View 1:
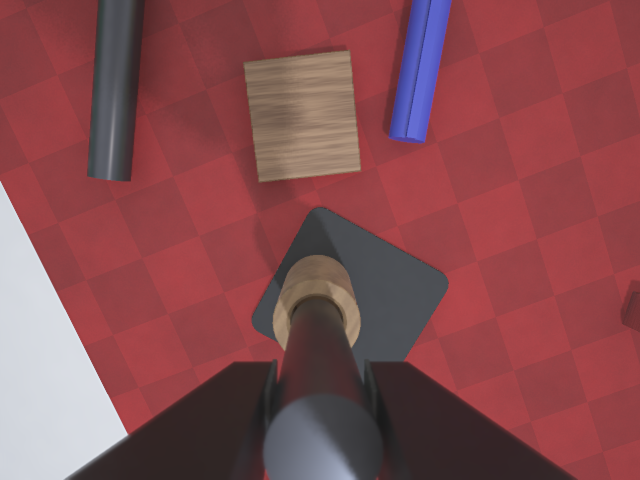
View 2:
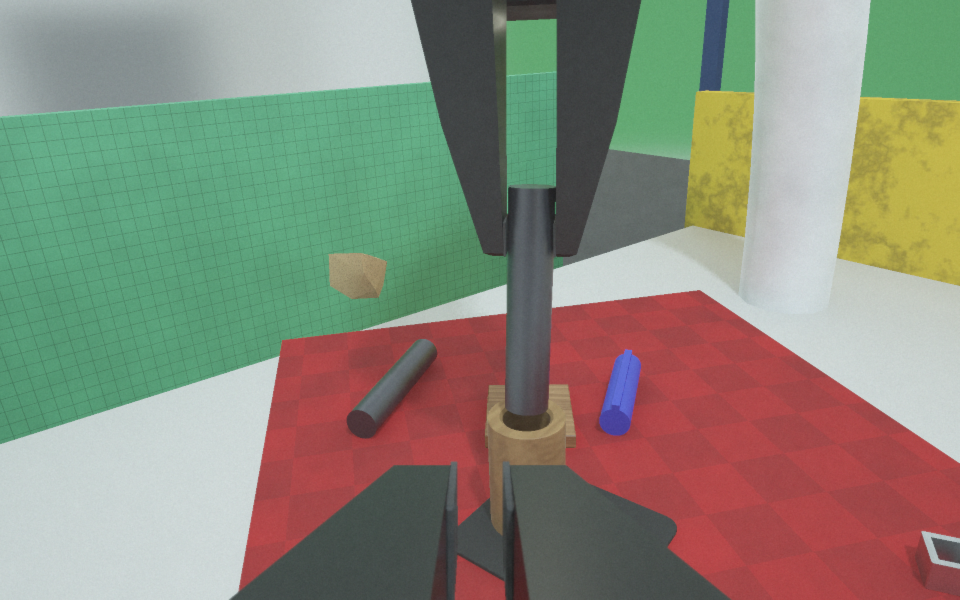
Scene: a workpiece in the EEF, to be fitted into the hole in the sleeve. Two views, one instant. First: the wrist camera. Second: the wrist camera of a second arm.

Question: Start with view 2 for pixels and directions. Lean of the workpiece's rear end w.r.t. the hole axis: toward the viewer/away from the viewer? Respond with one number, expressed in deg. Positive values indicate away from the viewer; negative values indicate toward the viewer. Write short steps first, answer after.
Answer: If it were straight, the workpiece would be seen about 58° from end-on
It's seen about 65° from end-on
Its rear end leans 65 - 58 = 7° away from the viewer, so its tip points toward the viewer
Final answer: 7
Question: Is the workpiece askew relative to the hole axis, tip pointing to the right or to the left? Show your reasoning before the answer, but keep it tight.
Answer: Tip at (526, 406)
50 mm back along its center line: (529, 303)
If it were straight, that would be at (525, 307)
The difference has a component of 3.8 px to the right
At about 2.27 px/mm, that's 3.8 / 2.27 = 1.7 mm
Its rear end leans asin(1.7 / 50) = 2° that way, so its tip points to the left
Final answer: Left
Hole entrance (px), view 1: (316, 322)
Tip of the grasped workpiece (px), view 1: (316, 324)
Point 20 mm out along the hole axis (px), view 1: (316, 340)
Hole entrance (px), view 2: (526, 416)
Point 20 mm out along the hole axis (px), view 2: (526, 378)
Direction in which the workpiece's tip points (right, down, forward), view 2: [0.00, 0.96, 0.26]
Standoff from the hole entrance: 4.7 mm
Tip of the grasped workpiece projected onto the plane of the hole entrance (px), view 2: (526, 414)
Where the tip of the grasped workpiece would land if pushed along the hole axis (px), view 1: (316, 320)
